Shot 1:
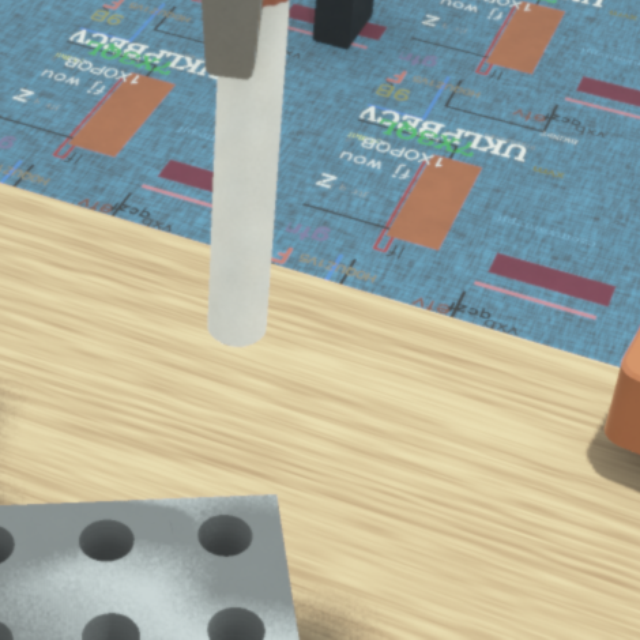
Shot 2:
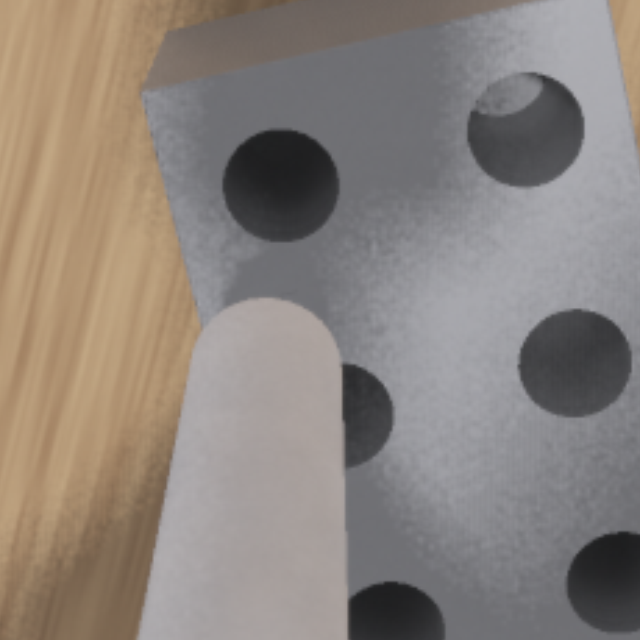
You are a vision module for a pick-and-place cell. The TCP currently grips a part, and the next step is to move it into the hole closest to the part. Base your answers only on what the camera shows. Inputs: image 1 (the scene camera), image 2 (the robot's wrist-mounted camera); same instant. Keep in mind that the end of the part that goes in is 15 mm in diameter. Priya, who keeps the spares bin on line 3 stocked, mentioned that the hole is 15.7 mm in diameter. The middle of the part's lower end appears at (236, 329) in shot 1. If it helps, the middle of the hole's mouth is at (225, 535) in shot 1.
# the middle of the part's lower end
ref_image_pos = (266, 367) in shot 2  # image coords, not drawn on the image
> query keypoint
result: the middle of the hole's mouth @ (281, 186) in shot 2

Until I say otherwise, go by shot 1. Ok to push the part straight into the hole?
Yes. It's lined up and straight, so guide it straight in.
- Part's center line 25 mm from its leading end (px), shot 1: (240, 253)
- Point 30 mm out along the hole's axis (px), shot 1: (229, 461)
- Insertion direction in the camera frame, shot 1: [-0.04, 0.77, 0.64]
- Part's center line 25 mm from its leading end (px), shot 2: (259, 455)
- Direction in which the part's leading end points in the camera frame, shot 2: [-0.01, -0.29, 0.96]
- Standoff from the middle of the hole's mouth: 79 mm
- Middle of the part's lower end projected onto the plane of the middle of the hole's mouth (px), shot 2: (282, 186)
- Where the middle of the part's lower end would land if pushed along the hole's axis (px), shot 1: (224, 535)
